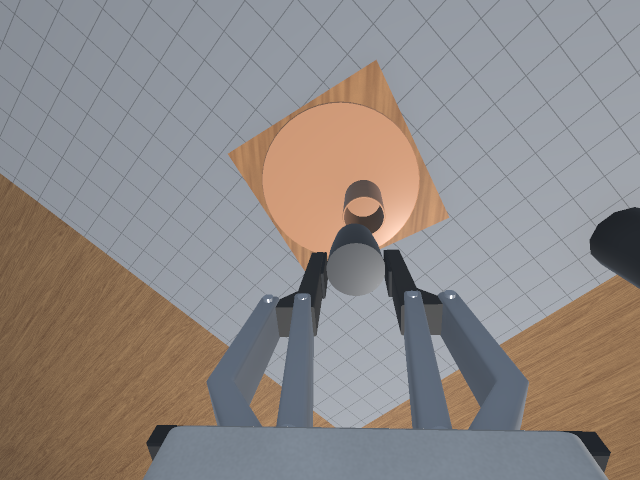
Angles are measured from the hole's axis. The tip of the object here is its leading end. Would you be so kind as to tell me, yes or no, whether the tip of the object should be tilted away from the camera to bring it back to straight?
No
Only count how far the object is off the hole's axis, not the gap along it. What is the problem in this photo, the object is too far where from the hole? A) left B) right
A
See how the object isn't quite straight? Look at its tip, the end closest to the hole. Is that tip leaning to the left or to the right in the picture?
Left
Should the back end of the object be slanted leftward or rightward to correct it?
It should be slanted leftward.
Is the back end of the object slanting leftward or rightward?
It slants rightward.
